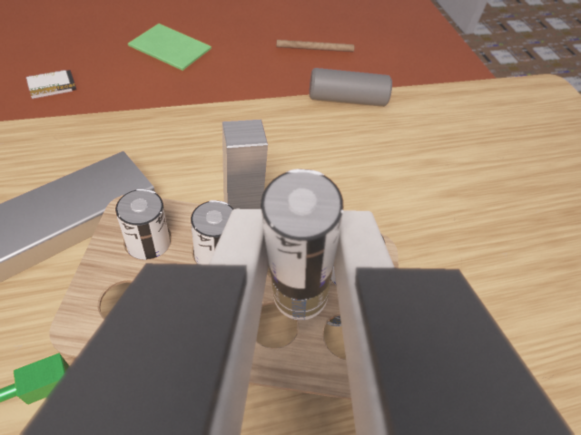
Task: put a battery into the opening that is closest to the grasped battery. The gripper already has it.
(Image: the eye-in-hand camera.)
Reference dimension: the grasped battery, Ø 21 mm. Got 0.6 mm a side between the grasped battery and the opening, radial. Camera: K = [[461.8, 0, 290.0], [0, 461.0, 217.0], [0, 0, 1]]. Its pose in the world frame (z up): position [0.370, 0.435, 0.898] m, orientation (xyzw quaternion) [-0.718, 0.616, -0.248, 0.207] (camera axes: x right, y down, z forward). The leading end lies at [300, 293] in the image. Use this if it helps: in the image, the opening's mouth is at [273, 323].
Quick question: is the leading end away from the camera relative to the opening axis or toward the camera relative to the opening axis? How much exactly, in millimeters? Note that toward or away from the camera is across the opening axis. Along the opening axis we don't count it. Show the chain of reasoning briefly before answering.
Leading end at [300, 293], opening at [273, 323]
Gap along the axis ≈ 37.6 mm
Pushed straight in, it lands at [290, 333]
Its miss has a component of 5.4 px toward the camera
Scale that way ≈ 2.07 px/mm
Offset = 5.4 / 2.07 = 2.6 mm
=> 2.6 mm toward
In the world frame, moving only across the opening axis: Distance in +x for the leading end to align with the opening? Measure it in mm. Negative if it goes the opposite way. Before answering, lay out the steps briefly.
Move right ≈ -8.4 mm, along [-0.07, -1.00, 0.00]
Move away from the camera ≈ 2.6 mm, along [1.00, -0.07, 0.00]
x: -8.4 × -0.07 + 2.6 × 1.0 = 3.2 mm
=> 3.2
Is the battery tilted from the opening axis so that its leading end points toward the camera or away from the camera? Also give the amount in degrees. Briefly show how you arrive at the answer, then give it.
Leading end at [300, 293]
50 mm back along its center line: [301, 237]
If it were straight, that would be at [320, 214]
The difference has a component of 24.0 px toward the camera
At about 2.7 px/mm, that's 24.0 / 2.7 = 8.9 mm
Its upper end leans asin(8.9 / 50) = 10° that way, so its leading end points away from the camera
=> 10 deg away
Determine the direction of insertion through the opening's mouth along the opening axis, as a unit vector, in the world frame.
[0.00, 0.00, -1.00]
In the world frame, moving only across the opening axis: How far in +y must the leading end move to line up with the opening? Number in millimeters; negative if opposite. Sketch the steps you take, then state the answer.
Move right ≈ -8.4 mm, along [-0.07, -1.00, 0.00]
Move away from the camera ≈ 2.6 mm, along [1.00, -0.07, 0.00]
y: -8.4 × -1.0 + 2.6 × -0.07 = 8.2 mm
=> 8.2
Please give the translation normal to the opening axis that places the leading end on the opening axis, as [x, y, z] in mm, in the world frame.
[3.1, 8.2, 0.0]
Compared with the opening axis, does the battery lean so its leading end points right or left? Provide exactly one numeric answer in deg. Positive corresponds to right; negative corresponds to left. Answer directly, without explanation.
5
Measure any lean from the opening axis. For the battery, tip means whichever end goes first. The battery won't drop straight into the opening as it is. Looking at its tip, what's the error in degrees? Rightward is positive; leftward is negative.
+5°
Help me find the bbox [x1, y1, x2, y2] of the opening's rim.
[249, 301, 298, 347]
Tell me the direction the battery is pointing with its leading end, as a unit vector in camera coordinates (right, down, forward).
[0.01, 0.47, 0.88]
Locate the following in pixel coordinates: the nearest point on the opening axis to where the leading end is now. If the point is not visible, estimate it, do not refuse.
[280, 283]
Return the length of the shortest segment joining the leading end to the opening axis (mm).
8.8
